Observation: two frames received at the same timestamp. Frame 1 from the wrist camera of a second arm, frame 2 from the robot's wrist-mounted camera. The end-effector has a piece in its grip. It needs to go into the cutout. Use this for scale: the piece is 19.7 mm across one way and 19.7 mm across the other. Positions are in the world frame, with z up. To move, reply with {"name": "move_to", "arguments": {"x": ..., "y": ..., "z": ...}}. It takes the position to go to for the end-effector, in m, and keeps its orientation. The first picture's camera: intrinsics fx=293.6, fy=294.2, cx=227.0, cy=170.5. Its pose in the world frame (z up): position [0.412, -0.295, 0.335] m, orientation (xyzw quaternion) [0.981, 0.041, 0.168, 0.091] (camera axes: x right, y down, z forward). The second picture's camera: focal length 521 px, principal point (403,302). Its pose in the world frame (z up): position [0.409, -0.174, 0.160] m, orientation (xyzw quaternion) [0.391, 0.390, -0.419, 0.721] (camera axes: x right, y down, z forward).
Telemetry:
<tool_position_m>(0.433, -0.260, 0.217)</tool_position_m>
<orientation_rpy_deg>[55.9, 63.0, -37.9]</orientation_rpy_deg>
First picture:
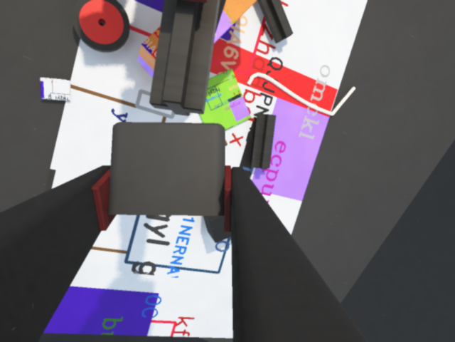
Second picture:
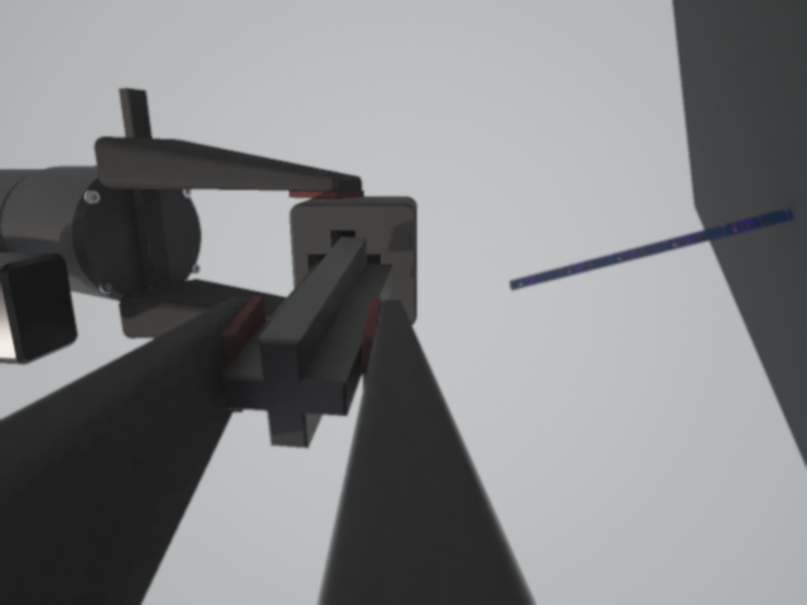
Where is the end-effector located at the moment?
(0.433, -0.260, 0.217)
